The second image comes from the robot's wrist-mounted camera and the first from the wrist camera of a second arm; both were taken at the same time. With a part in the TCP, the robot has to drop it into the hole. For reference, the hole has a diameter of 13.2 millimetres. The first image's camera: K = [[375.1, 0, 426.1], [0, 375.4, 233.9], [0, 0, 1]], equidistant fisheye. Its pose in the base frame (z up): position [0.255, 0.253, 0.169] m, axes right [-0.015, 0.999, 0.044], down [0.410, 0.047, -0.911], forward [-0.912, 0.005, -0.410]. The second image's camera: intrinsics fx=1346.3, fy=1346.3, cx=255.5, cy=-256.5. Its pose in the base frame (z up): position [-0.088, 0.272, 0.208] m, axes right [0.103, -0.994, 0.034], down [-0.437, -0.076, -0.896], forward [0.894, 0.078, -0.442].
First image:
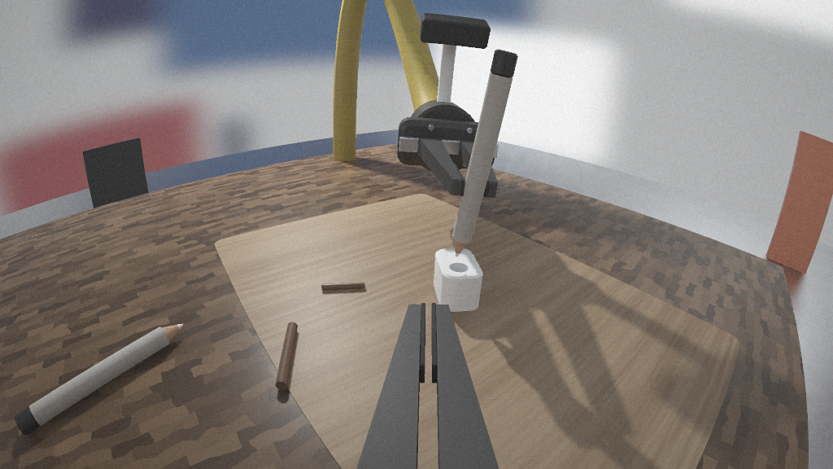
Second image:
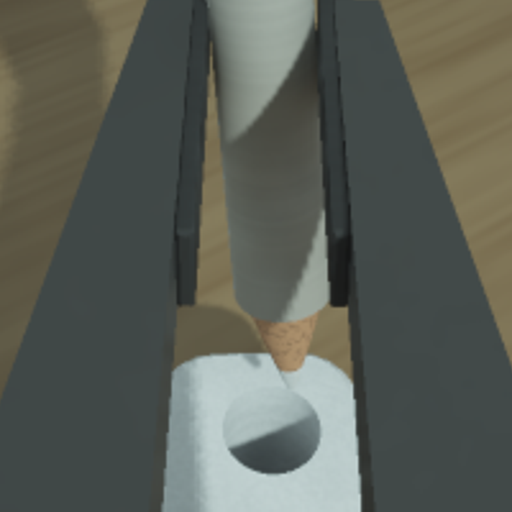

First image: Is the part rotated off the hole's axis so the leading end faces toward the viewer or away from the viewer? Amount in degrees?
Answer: away, 8°
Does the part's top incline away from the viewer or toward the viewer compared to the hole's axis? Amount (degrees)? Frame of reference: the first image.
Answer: toward, 8°
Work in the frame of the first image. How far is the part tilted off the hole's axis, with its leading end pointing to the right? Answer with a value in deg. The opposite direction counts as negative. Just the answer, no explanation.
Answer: -8
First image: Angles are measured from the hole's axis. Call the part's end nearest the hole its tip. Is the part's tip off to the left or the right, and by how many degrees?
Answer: The left, 8°
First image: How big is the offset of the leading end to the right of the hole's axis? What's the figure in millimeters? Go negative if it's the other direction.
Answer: -2.2
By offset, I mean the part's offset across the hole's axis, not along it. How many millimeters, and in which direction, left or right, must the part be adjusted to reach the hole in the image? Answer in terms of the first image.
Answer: 2.2 mm, right
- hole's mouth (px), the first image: (458, 267)
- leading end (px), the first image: (456, 256)
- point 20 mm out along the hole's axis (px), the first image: (461, 240)
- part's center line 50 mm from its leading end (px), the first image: (473, 189)
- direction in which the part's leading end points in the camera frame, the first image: [-0.16, 0.83, 0.54]
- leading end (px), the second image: (291, 385)
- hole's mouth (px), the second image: (271, 428)
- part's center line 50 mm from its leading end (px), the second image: (264, 45)
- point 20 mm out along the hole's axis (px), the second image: (278, 323)
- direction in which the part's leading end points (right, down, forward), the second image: [0.07, 0.95, 0.29]
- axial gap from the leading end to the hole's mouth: 8.4 mm
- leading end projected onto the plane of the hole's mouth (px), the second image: (288, 428)
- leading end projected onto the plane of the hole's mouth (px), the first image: (455, 267)
